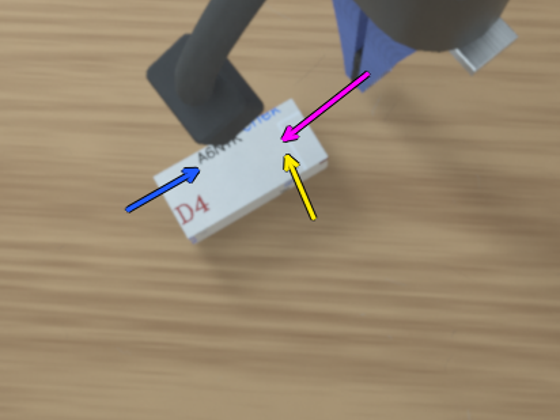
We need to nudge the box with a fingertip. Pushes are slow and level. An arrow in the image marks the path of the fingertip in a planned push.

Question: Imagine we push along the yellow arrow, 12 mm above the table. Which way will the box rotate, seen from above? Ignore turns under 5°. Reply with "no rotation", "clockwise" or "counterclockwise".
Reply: counterclockwise

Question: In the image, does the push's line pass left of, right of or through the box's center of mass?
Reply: Right of it

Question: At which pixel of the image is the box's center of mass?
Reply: (242, 171)

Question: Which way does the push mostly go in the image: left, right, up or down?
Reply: up

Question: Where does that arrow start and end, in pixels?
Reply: From (313, 217) to (287, 156)
